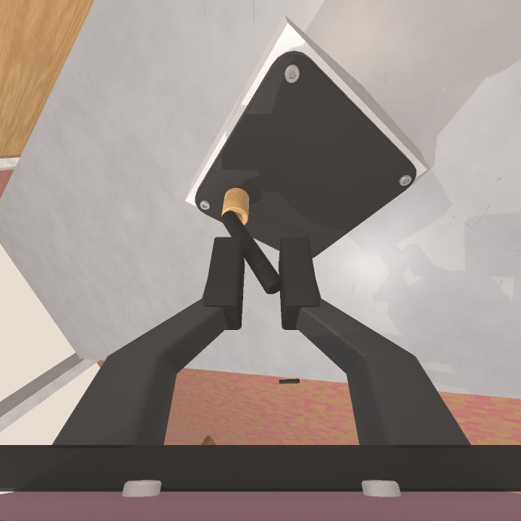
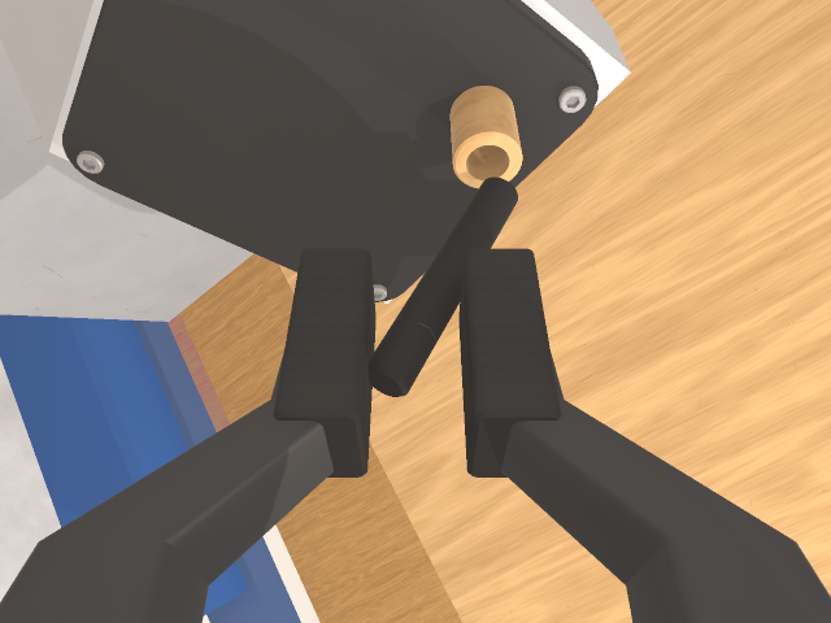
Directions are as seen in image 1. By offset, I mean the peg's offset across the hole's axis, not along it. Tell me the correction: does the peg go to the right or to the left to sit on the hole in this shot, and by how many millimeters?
To the right, 3 millimeters
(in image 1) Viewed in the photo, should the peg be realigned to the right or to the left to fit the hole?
Right
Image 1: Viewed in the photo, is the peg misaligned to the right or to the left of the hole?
Left
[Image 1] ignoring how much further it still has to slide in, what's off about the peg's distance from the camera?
it's too close
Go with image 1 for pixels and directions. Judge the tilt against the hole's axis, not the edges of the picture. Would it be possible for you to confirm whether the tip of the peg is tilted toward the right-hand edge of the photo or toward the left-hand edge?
It is tilted toward the left-hand edge.
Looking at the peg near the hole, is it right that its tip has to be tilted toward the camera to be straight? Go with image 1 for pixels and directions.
Yes
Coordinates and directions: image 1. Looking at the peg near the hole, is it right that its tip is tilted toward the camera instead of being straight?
No
